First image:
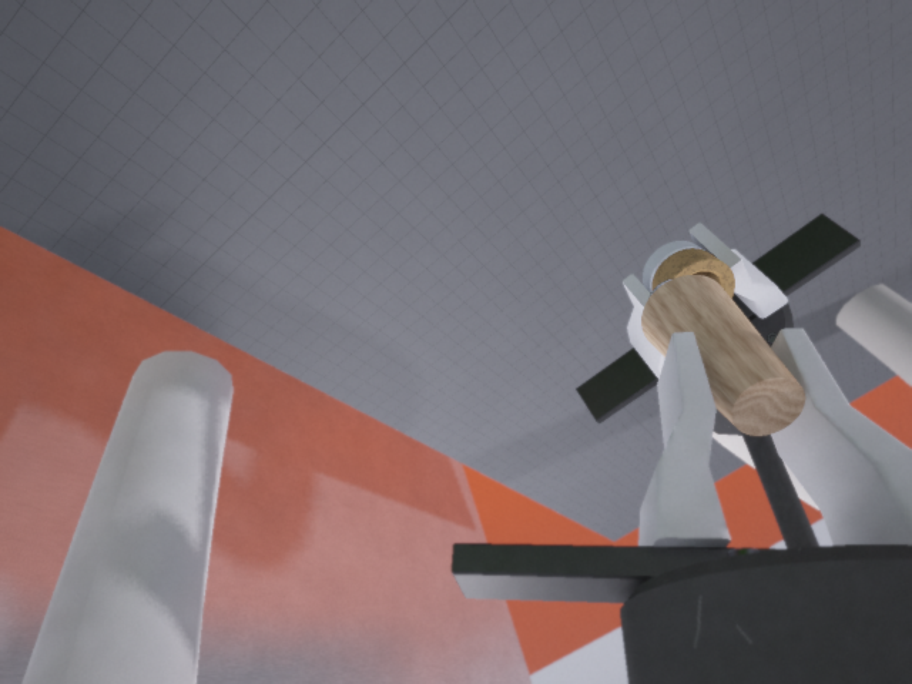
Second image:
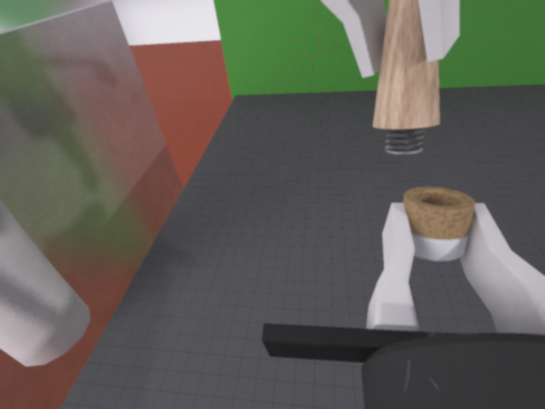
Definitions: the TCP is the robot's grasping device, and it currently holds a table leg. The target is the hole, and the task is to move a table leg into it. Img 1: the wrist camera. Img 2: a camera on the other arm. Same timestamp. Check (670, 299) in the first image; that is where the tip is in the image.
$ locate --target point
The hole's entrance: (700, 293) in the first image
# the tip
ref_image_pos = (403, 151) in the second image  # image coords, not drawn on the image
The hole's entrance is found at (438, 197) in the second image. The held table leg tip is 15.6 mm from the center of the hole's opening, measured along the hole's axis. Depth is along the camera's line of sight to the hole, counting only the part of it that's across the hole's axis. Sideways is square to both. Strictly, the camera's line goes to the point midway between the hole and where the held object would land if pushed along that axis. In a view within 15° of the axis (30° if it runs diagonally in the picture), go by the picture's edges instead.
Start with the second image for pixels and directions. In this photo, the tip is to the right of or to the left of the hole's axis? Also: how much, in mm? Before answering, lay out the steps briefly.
Tip at (403, 151), hole at (438, 197)
Gap along the axis ≈ 15.6 mm
Pushed straight in, it lands at (399, 184)
Its miss has a component of 39.8 px to the left
Scale that way ≈ 2.5 px/mm
Offset = 39.8 / 2.5 = 15.9 mm
Final answer: 15.9 mm left
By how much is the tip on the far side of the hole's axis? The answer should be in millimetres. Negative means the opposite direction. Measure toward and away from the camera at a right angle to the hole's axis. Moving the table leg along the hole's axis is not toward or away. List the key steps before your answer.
The second image: tip at (403, 151), hole at (438, 197)
The first image: tip at (670, 299), hole at (700, 293)
Let g be the gap along the axis, d the offset away from the second image's camera, and s the offset to the right in the second image
s ≈ -15.9 mm
In the second image it looks 18.3 mm out along the axis: 0.94 g + 0.35 d + 0.02 s = 18.3
In the first image it looks -5.4 mm out along the axis: 0.6 g - 0.68 d + 0.42 s = -5.4
Solving: g = 15.4 mm, d = 11.7 mm
Final answer: +11.7
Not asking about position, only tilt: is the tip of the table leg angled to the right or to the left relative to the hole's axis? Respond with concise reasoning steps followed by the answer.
Tip at (403, 151)
50 mm back along its center line: (410, 22)
If it were straight, that would be at (418, 21)
The difference has a component of 8.3 px to the left
At about 2.85 px/mm, that's 8.3 / 2.85 = 2.9 mm
Its tail end leans asin(2.9 / 50) = 3° that way, so its tip points to the right
Final answer: right
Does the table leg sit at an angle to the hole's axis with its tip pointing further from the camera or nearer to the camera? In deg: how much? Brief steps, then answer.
If it were straight, the table leg would be seen about 77° from end-on
It's seen about 78° from end-on
Its tail end leans 78 - 77 = 1° further from the camera, so its tip points nearer to the camera
Final answer: 1° nearer
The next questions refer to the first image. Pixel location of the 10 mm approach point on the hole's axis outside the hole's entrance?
(714, 304)
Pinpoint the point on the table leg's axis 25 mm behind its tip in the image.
(702, 335)
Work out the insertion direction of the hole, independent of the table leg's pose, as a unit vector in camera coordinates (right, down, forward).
[-0.07, -0.47, 0.88]
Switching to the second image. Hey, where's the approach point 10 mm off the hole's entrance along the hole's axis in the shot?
(442, 173)
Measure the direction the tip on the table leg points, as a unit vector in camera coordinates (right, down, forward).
[0.09, 0.93, 0.35]
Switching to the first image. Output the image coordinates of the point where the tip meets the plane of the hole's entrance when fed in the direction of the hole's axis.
(652, 282)
